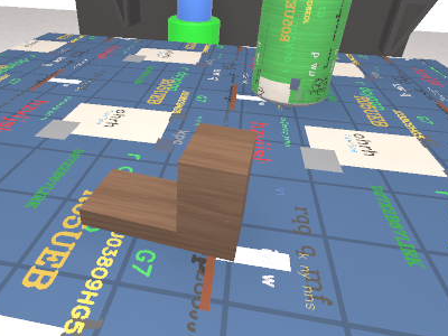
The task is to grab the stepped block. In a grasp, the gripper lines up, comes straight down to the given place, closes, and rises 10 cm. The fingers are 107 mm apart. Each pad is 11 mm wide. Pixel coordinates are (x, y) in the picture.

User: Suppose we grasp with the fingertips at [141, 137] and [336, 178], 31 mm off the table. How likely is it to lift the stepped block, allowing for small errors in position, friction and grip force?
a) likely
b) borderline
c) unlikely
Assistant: b
